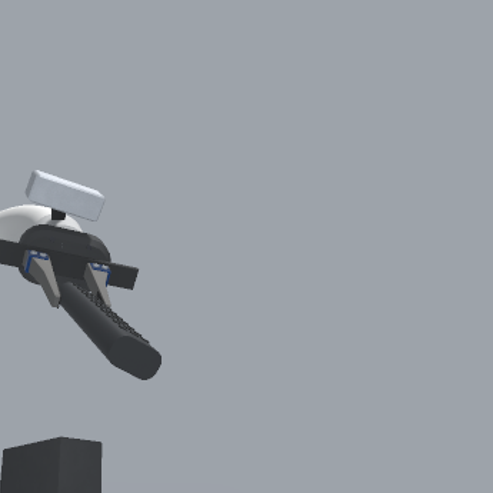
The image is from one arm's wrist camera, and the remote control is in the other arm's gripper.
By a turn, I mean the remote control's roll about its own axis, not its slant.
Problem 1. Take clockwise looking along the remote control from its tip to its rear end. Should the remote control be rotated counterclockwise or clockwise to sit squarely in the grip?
Counterclockwise
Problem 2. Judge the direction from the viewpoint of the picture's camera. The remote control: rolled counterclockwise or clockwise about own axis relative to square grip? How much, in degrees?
18 degrees clockwise
